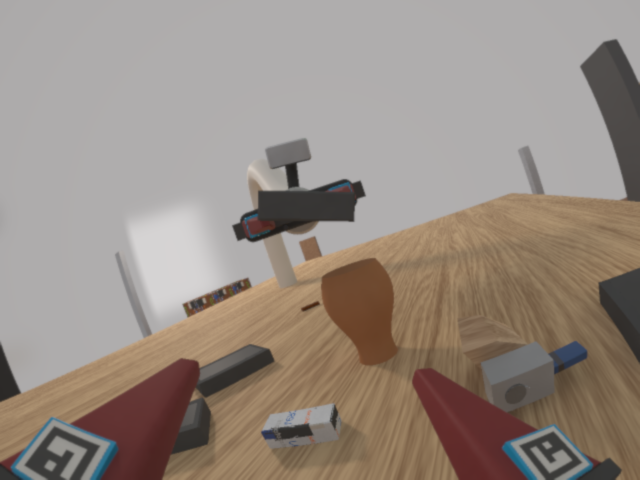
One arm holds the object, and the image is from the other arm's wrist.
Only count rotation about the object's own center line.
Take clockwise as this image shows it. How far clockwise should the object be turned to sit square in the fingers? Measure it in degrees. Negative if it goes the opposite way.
-20
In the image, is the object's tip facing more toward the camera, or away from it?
Toward
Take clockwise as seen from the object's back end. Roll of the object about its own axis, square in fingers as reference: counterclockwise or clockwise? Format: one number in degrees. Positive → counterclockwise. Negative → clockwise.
+20
